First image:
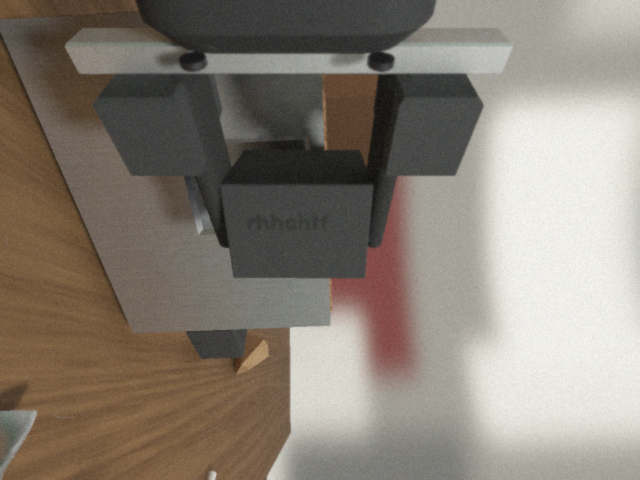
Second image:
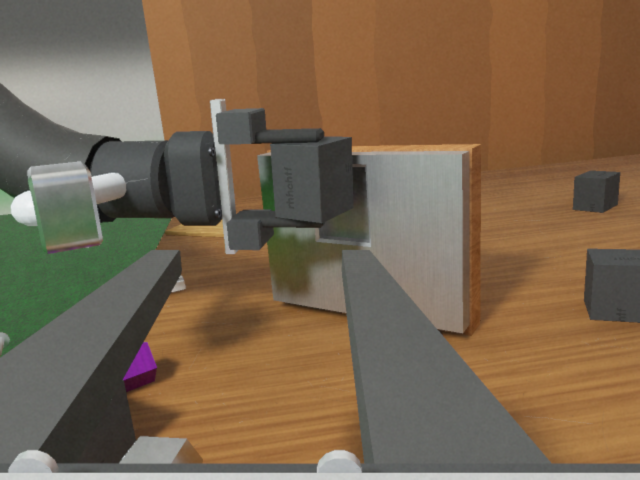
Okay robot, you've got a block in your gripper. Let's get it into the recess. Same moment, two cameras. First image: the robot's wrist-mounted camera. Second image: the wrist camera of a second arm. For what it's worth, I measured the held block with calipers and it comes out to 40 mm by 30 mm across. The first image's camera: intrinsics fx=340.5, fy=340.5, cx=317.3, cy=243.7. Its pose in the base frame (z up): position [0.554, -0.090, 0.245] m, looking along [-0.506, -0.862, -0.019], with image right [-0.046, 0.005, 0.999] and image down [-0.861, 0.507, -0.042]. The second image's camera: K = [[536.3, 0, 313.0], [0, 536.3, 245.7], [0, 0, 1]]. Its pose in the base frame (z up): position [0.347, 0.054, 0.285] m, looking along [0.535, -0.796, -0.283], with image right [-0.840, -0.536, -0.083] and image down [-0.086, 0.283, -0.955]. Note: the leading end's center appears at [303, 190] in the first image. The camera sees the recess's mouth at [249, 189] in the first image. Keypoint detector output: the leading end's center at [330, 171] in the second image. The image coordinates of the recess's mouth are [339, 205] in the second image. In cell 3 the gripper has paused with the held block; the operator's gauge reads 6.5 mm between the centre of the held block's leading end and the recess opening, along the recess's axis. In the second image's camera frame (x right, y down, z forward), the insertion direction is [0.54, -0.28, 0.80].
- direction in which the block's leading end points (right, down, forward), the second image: [0.54, -0.29, 0.79]
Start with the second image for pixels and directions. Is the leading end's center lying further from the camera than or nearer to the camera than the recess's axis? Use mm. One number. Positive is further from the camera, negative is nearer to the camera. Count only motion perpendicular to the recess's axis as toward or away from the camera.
-6.1
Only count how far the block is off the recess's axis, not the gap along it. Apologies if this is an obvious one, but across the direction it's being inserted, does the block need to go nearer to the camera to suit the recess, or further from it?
further
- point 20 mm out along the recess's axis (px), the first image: [239, 210]
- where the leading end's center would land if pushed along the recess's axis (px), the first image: [303, 183]
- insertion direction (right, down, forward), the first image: [0.00, -0.51, 0.86]
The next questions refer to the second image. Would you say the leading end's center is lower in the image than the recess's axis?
no
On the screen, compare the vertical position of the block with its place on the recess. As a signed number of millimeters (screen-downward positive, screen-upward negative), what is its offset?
-20.2 mm
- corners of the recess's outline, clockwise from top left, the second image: [311, 167], [364, 167], [368, 243], [317, 239]
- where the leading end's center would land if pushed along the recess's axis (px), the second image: [335, 169]
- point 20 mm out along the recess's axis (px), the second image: [322, 212]
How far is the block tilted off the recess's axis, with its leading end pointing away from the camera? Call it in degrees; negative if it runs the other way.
-1
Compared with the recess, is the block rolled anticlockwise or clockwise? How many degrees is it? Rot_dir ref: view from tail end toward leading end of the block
clockwise, 3°
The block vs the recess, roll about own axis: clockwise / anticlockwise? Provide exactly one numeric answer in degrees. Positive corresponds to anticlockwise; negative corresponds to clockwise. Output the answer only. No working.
-3
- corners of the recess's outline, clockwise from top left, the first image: [181, 146], [304, 140], [310, 226], [202, 231]
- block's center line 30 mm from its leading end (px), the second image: [300, 181]
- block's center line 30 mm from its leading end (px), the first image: [298, 227]
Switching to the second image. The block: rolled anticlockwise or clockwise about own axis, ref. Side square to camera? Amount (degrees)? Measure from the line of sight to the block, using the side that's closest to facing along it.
clockwise, 20°
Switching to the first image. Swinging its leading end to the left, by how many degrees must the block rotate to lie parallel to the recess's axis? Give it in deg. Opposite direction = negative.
1
